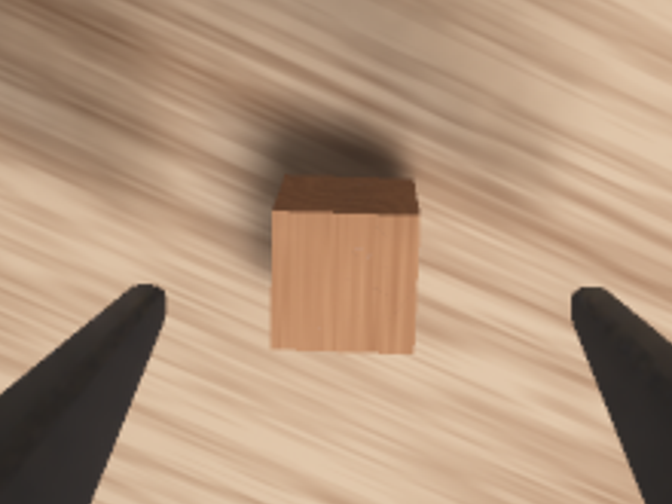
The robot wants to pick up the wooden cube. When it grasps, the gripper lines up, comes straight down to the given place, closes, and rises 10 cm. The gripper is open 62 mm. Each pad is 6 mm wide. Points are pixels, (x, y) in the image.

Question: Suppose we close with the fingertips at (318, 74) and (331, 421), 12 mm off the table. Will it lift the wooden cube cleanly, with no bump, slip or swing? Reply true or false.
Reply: true
